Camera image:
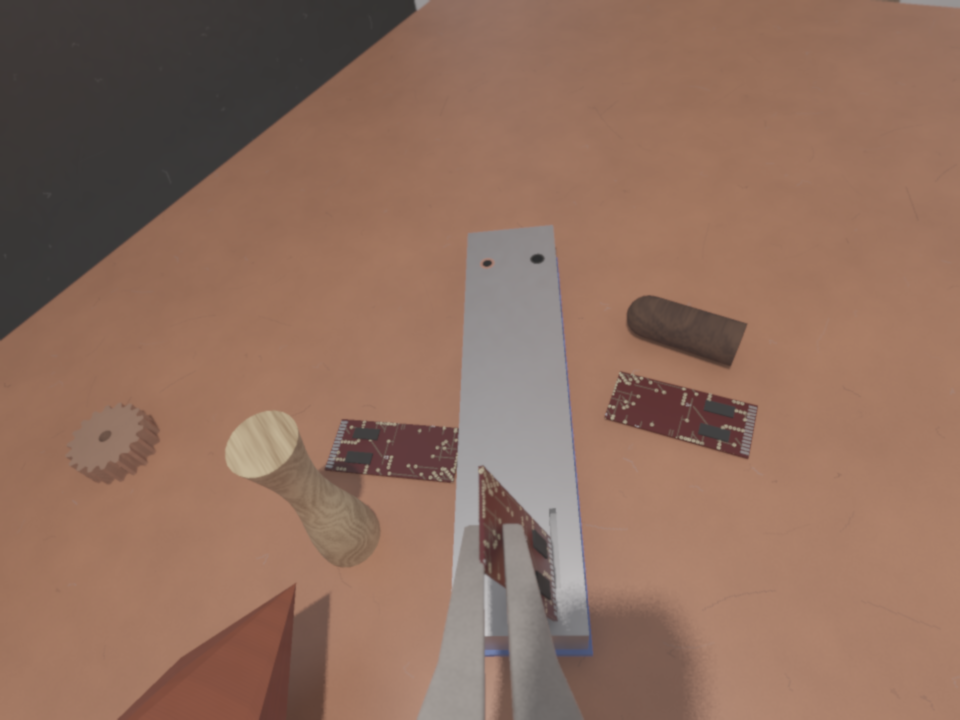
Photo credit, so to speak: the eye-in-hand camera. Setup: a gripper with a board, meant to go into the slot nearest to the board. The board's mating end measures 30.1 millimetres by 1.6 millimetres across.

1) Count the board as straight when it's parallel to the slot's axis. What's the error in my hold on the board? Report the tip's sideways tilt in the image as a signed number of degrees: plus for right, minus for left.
15°
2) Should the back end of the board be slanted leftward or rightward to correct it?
It should be slanted rightward.
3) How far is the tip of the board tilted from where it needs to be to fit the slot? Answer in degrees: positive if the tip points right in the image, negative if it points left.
+15°
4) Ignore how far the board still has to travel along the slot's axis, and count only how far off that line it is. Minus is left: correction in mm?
2 mm
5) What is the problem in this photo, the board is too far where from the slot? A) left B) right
A
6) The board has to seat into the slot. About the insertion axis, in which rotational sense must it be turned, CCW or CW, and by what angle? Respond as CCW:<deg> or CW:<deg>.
CW:2
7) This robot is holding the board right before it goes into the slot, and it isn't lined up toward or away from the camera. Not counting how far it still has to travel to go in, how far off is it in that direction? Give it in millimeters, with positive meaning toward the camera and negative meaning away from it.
+13 mm
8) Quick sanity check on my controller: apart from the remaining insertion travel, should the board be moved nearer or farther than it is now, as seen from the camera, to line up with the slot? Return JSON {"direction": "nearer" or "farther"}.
{"direction": "farther"}
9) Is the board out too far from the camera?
No
